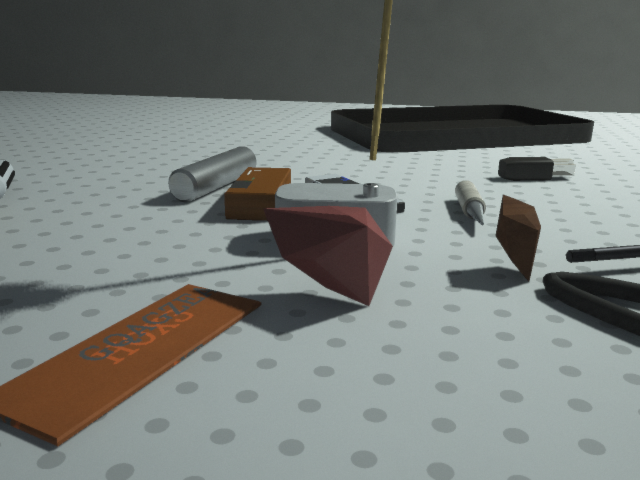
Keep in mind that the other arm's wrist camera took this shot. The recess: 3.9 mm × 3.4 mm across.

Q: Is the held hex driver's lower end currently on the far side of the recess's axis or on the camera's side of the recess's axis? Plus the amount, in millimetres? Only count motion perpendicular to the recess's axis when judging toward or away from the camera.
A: Camera's side, 2.2 mm
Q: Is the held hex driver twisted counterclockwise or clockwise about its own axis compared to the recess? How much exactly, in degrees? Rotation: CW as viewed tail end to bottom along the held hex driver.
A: Unclear from this view: probably between 48° clockwise and 13° counterclockwise. A closer look or another angle would help.
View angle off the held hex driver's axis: 83°
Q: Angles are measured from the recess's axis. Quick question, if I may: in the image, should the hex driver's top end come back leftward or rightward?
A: It should come back 3° leftward.
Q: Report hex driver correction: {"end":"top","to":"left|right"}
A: {"end":"top","to":"left"}
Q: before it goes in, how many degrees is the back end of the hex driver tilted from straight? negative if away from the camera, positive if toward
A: -5°
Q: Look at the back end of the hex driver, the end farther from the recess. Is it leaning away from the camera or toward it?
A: Away
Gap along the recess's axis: 10.9 mm
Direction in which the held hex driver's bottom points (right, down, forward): [-0.08, 0.96, 0.27]
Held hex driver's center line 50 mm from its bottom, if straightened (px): [377, 31]
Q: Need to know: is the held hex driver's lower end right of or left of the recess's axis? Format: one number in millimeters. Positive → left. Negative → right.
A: -0.3
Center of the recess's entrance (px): [370, 184]
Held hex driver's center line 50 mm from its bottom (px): [385, 31]
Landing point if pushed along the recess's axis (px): [371, 185]
